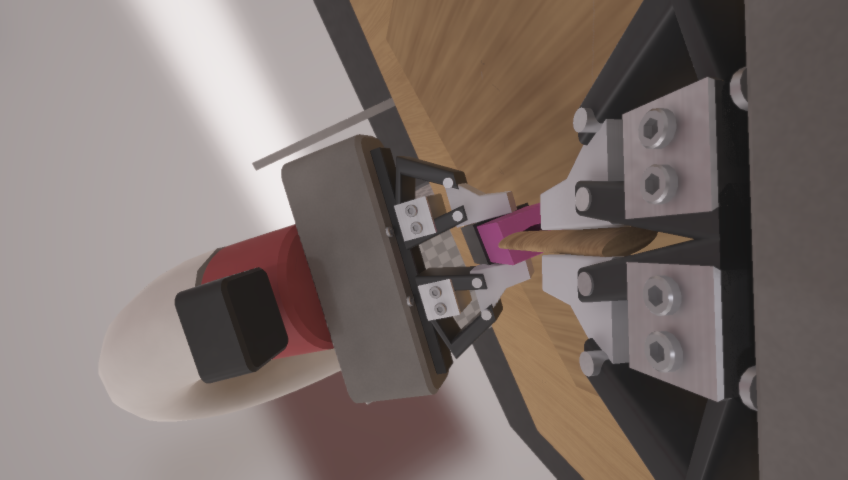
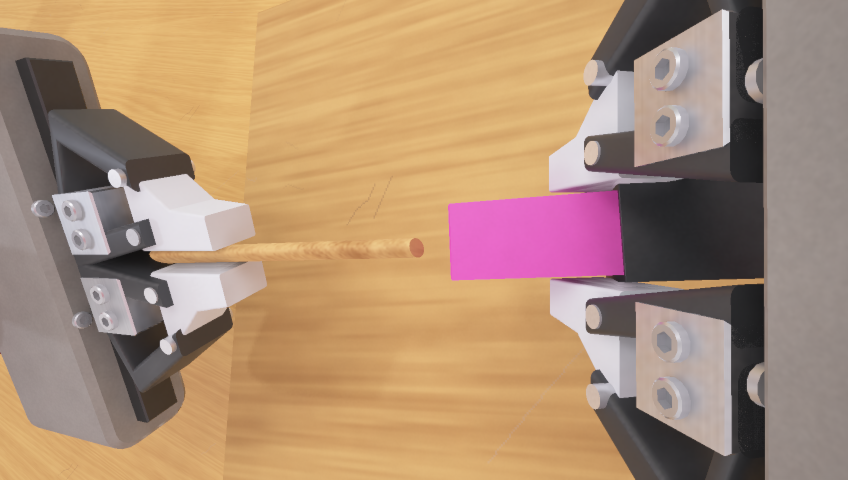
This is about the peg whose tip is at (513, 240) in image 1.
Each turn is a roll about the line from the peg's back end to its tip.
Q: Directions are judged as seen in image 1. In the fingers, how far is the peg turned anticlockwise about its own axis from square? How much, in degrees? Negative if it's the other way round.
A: +21.0
